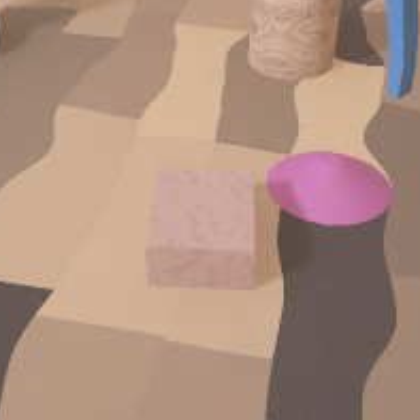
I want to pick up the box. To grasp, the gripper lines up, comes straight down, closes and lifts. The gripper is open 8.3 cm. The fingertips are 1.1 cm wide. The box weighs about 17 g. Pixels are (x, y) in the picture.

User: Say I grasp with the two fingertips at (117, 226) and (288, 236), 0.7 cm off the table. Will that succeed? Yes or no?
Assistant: Yes
